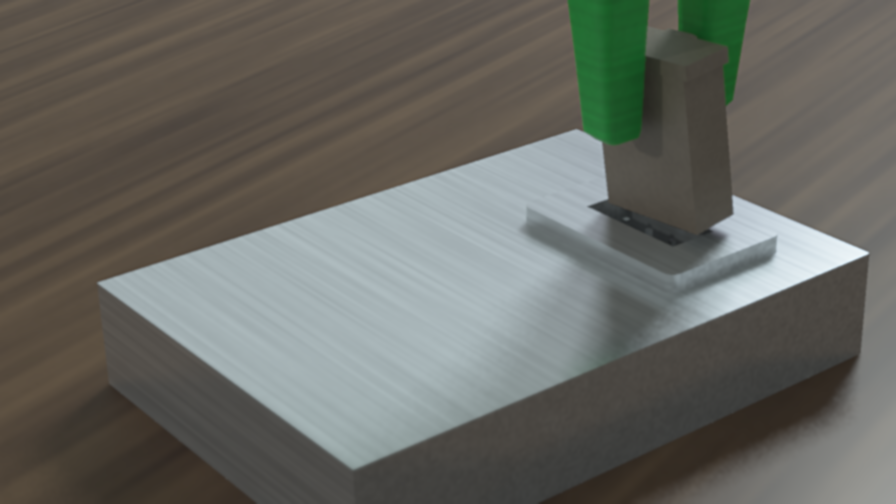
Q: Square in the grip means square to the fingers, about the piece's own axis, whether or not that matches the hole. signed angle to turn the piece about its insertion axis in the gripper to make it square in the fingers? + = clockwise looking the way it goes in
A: +2°
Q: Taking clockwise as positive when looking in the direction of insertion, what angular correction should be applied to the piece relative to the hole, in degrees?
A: 2°
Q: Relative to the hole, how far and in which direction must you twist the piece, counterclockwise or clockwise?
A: Twist it 2° clockwise.
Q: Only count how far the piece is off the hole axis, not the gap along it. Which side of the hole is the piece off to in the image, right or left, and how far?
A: Right, 2.6 mm
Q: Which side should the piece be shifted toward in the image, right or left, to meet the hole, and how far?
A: Left, 2.6 mm
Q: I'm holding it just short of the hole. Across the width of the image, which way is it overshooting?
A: To the right.
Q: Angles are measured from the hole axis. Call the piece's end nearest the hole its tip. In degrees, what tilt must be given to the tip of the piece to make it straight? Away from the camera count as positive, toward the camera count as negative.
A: -2°
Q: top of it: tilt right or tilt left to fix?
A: right
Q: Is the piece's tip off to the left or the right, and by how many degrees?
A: The right, 6°
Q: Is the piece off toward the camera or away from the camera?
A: away from the camera
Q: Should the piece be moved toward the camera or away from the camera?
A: toward the camera
